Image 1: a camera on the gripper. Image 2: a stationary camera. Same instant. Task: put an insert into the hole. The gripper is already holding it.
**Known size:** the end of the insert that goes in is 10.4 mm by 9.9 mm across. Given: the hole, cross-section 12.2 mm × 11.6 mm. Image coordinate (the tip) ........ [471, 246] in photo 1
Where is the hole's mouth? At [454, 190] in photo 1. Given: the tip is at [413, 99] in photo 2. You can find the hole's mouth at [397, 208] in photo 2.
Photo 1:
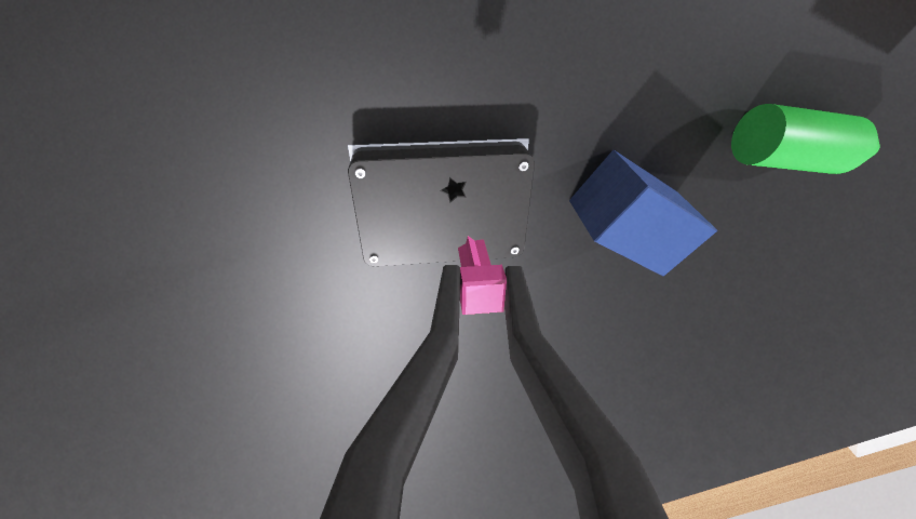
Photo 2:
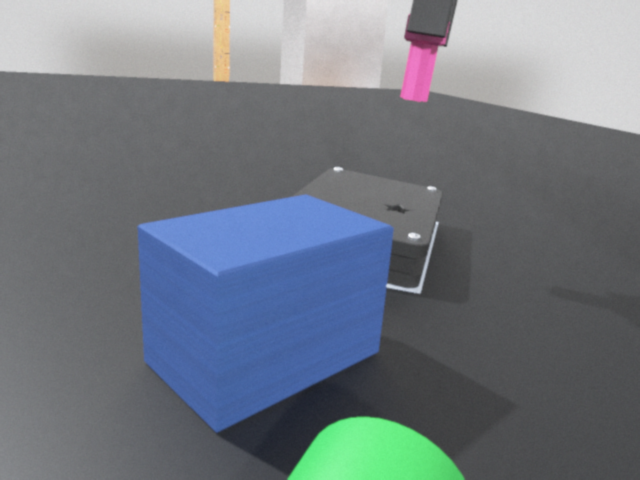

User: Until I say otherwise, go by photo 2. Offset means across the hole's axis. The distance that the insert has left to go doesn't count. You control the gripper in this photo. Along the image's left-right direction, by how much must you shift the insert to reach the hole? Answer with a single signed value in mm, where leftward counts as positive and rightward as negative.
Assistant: -2.5 mm
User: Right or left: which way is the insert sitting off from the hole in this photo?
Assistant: left
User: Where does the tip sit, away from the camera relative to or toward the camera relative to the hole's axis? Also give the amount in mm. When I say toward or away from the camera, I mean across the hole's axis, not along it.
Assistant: Toward, 2.0 mm
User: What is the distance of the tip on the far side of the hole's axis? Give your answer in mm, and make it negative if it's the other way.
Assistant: -2.0
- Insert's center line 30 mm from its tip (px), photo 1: [484, 299]
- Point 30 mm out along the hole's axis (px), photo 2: [411, 137]
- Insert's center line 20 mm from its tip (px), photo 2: [424, 44]
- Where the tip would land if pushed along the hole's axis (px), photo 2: [391, 208]
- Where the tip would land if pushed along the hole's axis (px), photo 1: [459, 194]
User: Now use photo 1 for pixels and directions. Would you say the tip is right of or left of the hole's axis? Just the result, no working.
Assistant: Right
